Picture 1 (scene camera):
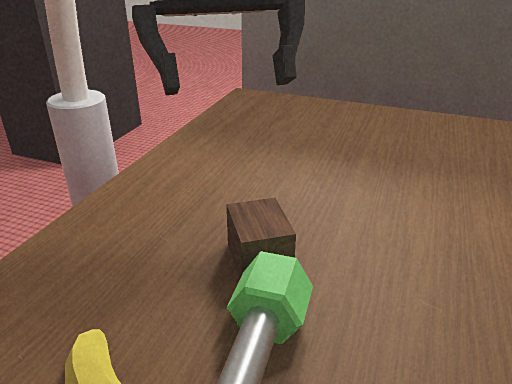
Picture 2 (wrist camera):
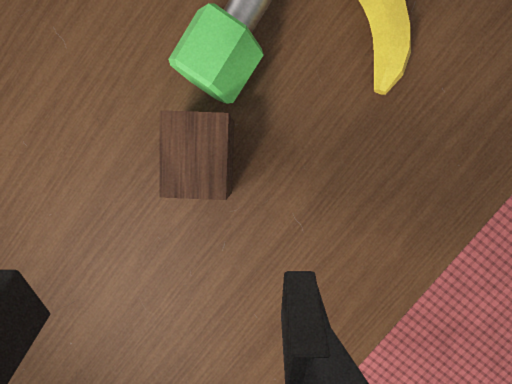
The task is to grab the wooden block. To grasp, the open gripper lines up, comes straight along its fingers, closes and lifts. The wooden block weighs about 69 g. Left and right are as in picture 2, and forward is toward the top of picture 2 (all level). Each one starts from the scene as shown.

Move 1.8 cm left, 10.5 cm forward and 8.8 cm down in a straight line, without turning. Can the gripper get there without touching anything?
Yes.

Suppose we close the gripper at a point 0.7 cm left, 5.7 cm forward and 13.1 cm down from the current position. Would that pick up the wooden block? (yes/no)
yes

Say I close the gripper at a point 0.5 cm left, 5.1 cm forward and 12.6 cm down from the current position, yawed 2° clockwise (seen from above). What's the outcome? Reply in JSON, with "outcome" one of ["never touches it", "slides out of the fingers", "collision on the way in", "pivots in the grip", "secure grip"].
{"outcome": "secure grip"}

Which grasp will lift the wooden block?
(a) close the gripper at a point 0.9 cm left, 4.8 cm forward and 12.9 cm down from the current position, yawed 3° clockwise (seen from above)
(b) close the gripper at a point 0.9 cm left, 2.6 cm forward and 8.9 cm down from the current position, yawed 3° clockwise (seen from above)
(a)

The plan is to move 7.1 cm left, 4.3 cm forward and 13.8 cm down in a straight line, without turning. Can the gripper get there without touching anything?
No.

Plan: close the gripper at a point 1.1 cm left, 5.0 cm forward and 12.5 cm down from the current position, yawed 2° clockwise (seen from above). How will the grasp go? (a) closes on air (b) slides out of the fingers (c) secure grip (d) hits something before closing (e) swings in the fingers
c
